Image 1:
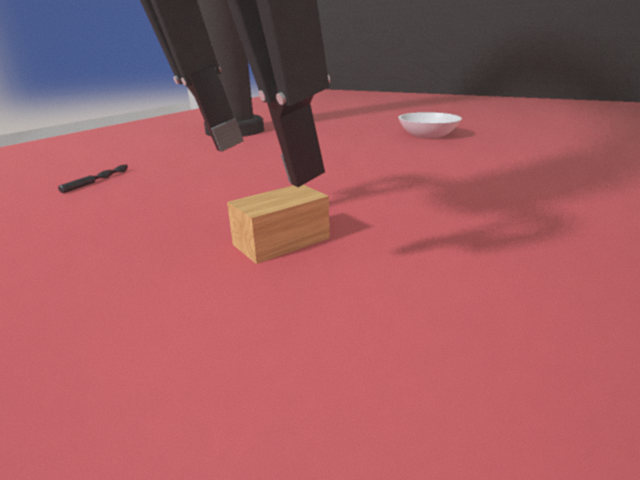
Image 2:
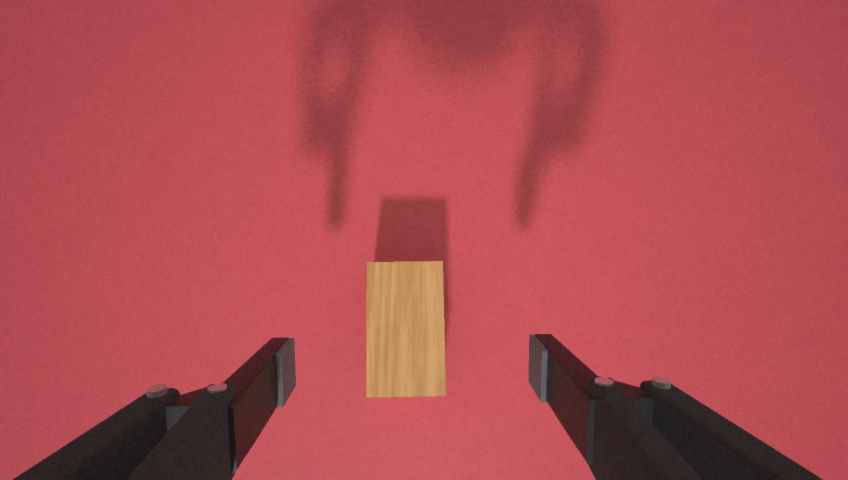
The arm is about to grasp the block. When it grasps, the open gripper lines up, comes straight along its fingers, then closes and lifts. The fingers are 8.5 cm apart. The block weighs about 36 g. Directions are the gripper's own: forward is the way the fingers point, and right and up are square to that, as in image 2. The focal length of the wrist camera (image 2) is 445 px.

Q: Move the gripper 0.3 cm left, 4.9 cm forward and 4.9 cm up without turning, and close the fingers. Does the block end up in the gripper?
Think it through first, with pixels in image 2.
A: Open fingertips: [313, 217] and [497, 216]
Their height above the table: 2.5 cm
Way in: clear.
Between the pads: nothing. They close 1.0 cm to the side of it.
Answer: No
